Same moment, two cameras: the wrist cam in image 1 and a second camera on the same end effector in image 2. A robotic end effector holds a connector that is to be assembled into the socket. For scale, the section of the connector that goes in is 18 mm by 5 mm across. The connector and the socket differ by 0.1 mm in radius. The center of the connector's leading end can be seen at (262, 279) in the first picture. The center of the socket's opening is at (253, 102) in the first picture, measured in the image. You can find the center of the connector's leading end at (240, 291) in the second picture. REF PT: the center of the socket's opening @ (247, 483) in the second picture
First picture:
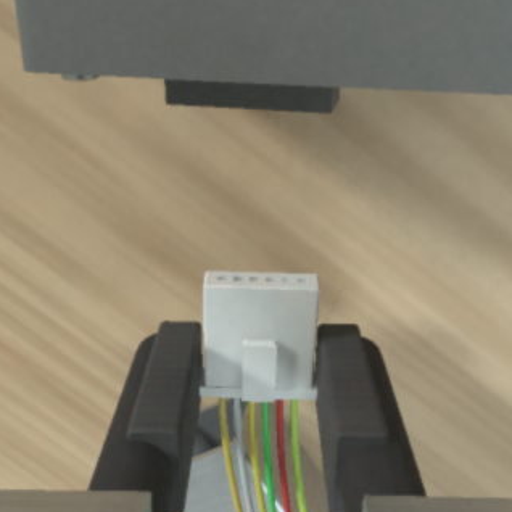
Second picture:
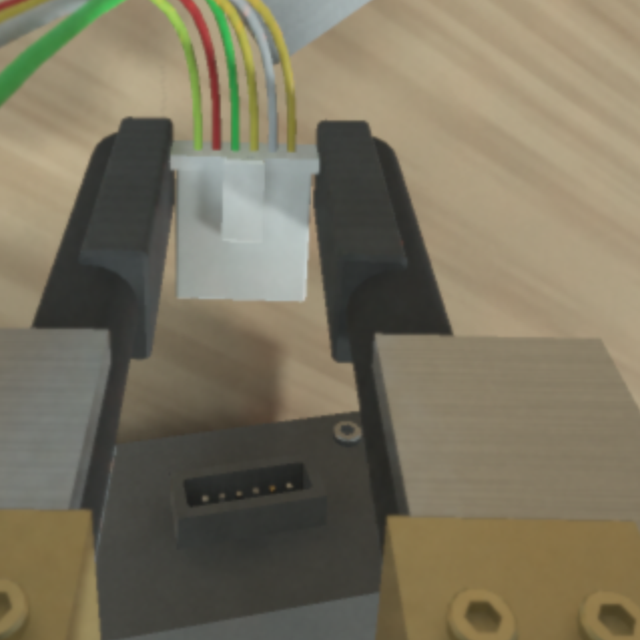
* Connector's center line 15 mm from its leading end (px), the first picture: (259, 358)
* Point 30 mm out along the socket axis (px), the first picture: (253, 304)
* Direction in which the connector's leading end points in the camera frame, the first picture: [0.02, -0.88, -0.48]
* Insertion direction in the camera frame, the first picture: [0.00, -0.90, -0.43]
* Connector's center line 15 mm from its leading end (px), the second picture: (243, 193)
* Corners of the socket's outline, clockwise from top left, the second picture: (182, 479), (303, 461), (313, 488), (187, 507)
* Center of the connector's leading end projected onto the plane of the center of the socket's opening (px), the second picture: (238, 453)
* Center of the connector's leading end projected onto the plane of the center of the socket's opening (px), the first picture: (263, 93)

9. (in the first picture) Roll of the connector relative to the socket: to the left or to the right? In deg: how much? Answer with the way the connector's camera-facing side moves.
Right, 12 deg

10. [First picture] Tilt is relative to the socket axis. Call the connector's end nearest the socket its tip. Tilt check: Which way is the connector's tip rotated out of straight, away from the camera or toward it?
The tip is rotated 3° toward the camera.

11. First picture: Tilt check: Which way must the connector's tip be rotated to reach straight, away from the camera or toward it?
The tip must be rotated 3° away from the camera.

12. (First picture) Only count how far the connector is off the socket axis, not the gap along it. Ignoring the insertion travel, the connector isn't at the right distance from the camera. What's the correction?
Bring it closer to the camera.

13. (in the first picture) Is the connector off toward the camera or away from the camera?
away from the camera

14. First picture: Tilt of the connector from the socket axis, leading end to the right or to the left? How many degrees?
Right, 1 deg

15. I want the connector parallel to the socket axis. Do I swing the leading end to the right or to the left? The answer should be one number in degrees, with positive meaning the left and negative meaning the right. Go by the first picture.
1

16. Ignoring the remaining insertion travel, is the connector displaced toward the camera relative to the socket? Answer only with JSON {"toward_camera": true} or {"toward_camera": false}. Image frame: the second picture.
{"toward_camera": false}

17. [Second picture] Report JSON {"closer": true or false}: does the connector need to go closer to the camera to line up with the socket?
{"closer": true}
